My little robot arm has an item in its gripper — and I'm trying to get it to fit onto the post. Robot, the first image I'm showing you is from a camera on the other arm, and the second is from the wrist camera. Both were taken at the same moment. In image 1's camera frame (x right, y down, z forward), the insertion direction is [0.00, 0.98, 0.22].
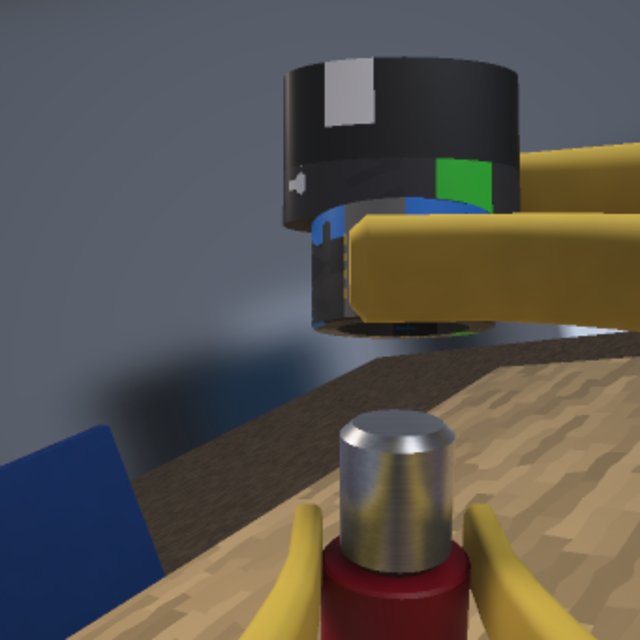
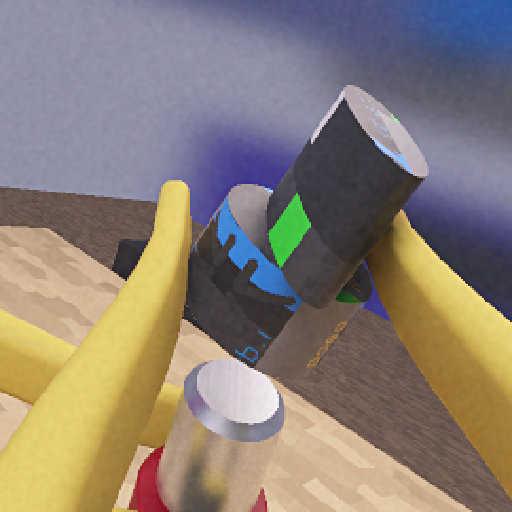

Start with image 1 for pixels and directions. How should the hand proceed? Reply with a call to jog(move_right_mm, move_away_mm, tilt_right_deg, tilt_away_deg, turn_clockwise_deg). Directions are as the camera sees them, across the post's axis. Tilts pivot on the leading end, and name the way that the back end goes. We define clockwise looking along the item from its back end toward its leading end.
jog(-0.5, 2.4, 1, -16, 0)
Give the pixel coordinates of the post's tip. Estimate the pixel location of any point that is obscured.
(397, 422)
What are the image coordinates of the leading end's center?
(402, 329)
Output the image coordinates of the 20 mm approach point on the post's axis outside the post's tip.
(400, 297)
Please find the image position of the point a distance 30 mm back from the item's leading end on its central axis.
(401, 136)
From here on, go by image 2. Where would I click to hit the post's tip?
(237, 389)
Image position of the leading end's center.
(248, 311)
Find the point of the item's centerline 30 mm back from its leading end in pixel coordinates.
(349, 171)
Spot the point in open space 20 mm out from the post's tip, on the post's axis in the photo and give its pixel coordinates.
(270, 291)
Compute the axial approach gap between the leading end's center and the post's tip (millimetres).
15 mm
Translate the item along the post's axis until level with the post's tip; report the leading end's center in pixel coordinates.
(224, 387)
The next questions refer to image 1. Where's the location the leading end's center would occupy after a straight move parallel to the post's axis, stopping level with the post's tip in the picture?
(400, 426)
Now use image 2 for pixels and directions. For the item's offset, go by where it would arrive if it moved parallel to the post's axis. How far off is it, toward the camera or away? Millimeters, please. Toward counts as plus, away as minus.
+1 mm
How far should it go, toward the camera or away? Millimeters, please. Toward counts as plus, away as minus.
-1 mm
